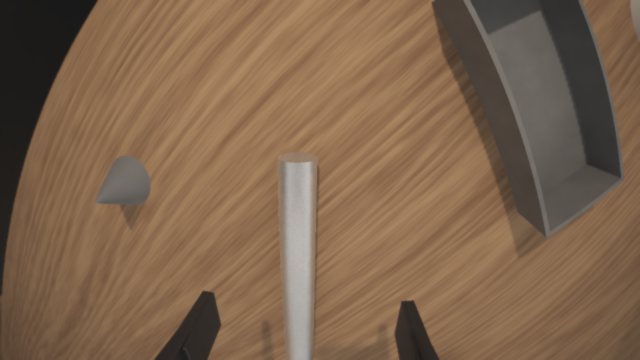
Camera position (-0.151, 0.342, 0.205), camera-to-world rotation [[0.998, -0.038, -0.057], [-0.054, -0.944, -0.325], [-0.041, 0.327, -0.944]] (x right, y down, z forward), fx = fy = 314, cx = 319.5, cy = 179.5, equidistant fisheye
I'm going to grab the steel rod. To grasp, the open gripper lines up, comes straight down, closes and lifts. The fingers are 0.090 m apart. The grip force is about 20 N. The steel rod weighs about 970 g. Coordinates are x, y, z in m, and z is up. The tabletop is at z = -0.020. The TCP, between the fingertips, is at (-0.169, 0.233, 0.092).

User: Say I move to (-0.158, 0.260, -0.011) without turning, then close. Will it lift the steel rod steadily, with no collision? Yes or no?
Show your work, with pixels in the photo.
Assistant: Open fingertips: (269, 186) and (389, 190)
Their height above the table: 0.009 m
Way in: clear.
The fingers overlap it by 0.019 m from their tips.
Width at the pads: 0.028 m
Once gripped, the pads press on it head-on.
Weight: about 970 g
Center of mass: (297, 276), 0.077 m horizontally from the middle of where it's gripped
That's more twist than the pads can resist.
Answer: No

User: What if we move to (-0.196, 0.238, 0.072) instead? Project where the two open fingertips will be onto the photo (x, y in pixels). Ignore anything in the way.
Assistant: (183, 275) and (341, 287)

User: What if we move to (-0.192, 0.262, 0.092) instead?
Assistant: (162, 259) and (351, 273)
